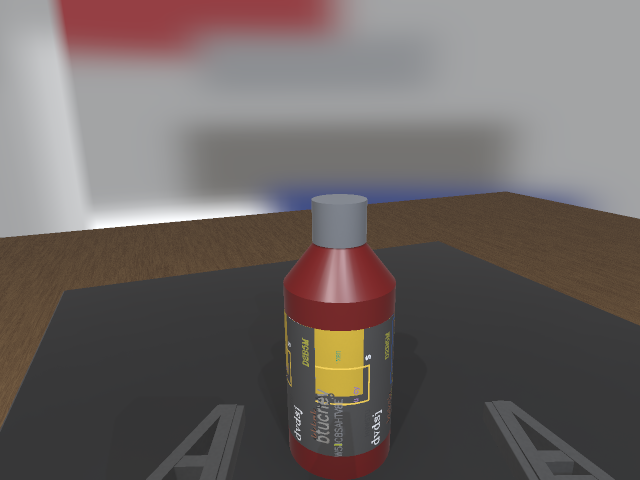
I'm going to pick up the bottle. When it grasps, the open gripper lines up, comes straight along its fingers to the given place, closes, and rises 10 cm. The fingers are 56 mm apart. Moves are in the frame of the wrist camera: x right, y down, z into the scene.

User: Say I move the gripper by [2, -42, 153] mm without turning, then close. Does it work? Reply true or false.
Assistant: true
